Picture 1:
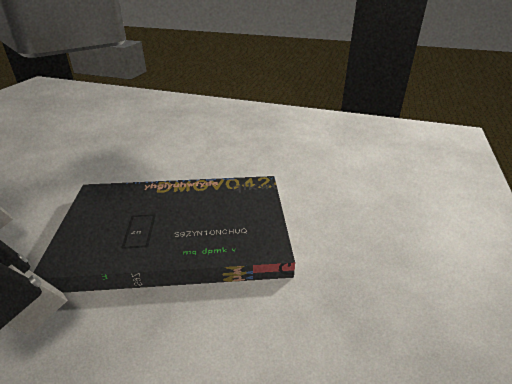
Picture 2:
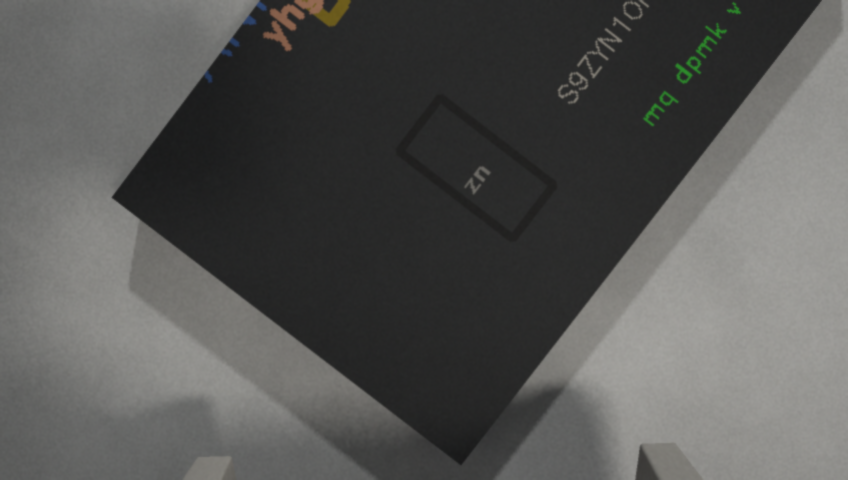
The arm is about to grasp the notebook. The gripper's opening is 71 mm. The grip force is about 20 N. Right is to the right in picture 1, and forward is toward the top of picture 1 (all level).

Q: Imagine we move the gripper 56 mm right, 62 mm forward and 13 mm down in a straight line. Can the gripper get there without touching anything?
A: No.
